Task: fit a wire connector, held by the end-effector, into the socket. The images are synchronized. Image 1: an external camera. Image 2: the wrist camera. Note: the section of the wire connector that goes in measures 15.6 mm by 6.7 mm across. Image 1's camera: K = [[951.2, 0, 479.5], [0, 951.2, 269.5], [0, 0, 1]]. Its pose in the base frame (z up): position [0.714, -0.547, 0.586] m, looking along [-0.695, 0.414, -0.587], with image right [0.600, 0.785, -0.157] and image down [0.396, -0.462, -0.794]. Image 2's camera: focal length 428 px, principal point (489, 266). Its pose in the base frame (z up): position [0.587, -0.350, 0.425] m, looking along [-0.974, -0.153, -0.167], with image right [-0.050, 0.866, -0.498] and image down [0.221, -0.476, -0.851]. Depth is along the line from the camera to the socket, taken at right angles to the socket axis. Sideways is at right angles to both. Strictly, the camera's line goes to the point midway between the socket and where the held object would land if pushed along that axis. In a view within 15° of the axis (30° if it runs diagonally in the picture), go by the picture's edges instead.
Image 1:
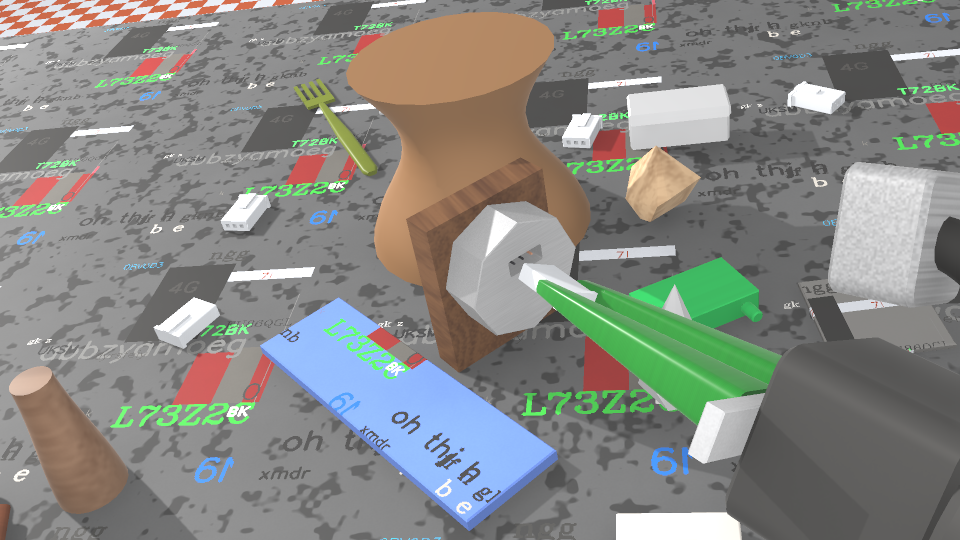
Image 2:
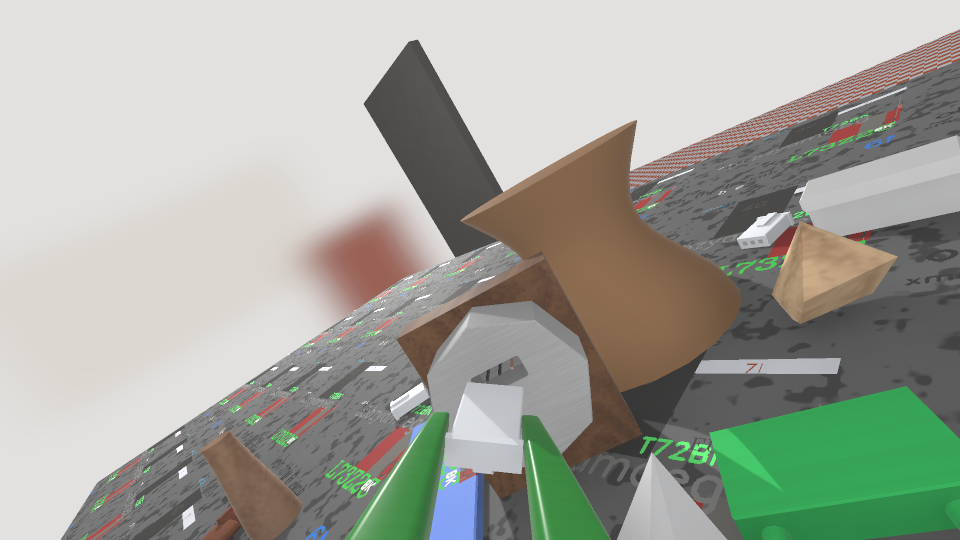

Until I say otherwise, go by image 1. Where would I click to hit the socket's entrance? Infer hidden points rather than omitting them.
(525, 260)

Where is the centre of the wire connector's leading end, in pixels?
(536, 272)

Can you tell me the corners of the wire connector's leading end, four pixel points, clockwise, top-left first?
(523, 262), (554, 265), (548, 281), (517, 279)

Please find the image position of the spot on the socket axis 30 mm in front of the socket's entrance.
(578, 293)

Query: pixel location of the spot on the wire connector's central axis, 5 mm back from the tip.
(544, 277)

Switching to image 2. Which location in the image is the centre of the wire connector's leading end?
(494, 394)

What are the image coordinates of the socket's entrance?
(499, 376)

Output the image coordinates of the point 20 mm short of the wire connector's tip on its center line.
(485, 442)

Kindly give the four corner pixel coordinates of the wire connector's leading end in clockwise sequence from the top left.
(466, 381), (523, 386), (522, 408), (466, 403)

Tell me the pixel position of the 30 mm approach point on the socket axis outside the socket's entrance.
(495, 440)

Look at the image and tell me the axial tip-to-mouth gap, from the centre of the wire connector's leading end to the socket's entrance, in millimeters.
8.0 mm

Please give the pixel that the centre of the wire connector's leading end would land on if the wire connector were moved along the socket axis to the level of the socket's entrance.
(495, 380)

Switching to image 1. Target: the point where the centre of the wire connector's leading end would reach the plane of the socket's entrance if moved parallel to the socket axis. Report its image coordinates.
(522, 263)

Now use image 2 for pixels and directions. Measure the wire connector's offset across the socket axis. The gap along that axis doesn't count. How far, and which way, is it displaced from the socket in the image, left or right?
1.0 mm left

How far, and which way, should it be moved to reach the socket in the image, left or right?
1.0 mm right

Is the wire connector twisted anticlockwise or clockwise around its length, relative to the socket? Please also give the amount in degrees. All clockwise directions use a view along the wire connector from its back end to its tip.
Clockwise, 32 degrees

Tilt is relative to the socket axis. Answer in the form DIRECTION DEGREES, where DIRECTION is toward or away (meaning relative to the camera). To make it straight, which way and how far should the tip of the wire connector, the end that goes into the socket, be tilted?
away 2

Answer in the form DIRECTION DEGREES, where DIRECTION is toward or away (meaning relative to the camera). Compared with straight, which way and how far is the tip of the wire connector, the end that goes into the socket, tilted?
toward 2

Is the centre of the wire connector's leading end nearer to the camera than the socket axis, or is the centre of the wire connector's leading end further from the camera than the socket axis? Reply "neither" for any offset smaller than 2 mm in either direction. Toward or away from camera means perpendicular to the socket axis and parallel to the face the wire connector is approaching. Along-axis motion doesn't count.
neither

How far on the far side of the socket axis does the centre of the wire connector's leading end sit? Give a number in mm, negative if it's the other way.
+1.3
